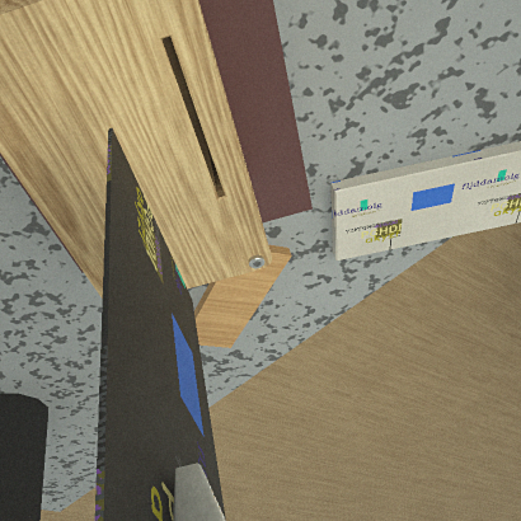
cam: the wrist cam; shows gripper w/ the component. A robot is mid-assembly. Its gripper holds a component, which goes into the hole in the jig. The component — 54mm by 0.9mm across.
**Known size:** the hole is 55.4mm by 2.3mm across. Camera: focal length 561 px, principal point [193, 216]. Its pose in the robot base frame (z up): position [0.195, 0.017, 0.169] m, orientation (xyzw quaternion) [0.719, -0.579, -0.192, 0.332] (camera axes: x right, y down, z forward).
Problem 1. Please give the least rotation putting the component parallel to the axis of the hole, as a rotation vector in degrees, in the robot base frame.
[2, -9, 0]
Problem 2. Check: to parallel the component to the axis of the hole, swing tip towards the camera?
yes
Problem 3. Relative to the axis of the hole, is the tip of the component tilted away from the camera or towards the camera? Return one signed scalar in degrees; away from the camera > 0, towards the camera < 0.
9.4
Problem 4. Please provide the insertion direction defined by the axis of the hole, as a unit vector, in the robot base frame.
[0.00, 0.00, -1.00]
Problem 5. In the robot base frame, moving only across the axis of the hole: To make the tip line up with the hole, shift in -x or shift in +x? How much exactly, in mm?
+x, 8.4 mm
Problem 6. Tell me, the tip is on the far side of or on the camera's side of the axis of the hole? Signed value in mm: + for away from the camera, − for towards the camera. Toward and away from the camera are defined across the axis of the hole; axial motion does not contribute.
3.9
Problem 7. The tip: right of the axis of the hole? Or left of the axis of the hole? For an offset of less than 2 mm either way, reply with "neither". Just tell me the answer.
left
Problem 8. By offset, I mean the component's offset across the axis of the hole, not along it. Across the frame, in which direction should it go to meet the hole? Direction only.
right
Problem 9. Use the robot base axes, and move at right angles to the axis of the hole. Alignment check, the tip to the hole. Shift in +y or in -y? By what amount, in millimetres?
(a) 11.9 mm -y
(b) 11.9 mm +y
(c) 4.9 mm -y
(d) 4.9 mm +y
a
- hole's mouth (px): [197, 128]
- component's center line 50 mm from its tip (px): [170, 400]
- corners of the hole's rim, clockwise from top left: [161, 40], [170, 37], [225, 196], [218, 198]
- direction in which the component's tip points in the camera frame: [-0.11, -0.57, 0.81]
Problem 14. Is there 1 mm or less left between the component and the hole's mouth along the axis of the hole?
no
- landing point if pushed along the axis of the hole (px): [148, 146]
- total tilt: 9.4°
